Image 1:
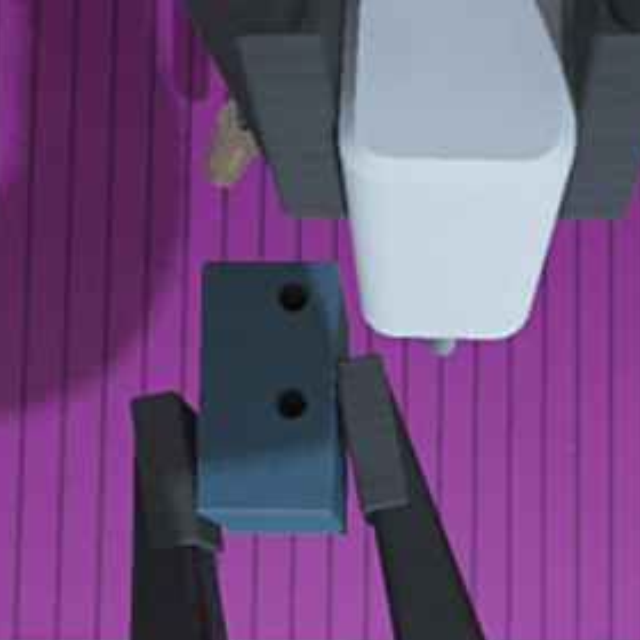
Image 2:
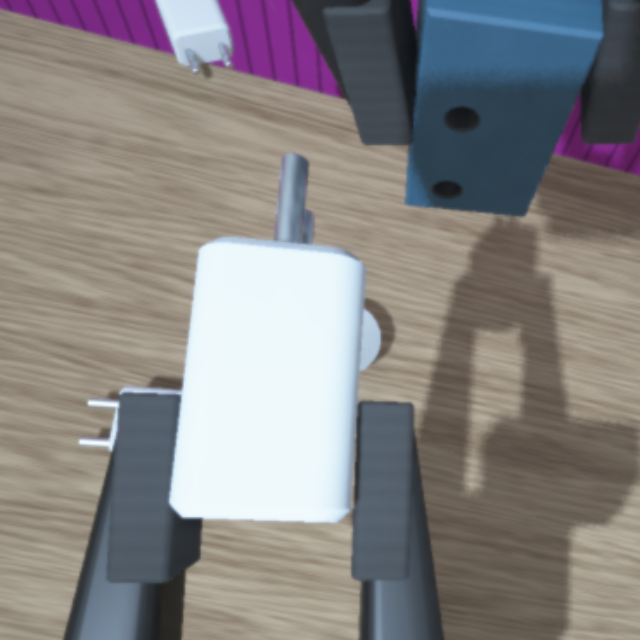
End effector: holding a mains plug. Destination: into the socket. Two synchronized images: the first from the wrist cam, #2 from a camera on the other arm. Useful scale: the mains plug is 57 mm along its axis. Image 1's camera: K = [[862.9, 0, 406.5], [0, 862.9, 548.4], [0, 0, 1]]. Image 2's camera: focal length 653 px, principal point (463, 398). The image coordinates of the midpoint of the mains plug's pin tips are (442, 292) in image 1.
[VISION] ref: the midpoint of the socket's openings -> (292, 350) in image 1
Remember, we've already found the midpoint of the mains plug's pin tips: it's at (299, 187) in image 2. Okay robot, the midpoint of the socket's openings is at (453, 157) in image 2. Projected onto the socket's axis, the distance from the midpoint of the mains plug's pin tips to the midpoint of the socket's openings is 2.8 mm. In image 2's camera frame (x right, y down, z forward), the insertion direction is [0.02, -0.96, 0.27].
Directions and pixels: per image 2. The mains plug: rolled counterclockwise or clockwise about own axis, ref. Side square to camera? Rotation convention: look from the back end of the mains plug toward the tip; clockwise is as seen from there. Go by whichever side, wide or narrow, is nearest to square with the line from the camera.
counterclockwise
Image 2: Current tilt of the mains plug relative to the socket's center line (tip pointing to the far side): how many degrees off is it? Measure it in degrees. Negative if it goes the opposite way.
-5
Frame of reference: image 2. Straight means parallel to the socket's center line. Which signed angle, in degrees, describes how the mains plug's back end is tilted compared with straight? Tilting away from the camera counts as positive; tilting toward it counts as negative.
+5°
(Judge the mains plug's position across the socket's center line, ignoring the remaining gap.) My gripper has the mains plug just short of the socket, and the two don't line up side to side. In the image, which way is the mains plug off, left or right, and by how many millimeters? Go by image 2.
Left, 25.6 mm
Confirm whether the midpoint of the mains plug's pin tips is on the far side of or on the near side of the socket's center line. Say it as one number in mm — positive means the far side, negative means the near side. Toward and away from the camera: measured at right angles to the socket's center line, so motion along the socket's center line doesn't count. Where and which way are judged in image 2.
+9.8
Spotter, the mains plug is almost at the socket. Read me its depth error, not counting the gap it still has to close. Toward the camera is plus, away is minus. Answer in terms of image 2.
-9.8 mm
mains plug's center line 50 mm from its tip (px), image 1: (456, 82)
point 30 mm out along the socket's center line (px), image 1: (261, 279)
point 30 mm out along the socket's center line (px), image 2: (448, 324)
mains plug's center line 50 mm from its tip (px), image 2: (274, 475)
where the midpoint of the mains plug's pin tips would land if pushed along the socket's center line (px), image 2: (301, 174)
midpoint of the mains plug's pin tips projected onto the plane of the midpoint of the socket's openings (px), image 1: (442, 298)
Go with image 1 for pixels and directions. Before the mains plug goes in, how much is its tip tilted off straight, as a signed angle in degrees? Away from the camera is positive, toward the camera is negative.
-5°
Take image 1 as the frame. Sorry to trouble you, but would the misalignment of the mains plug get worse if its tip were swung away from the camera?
No
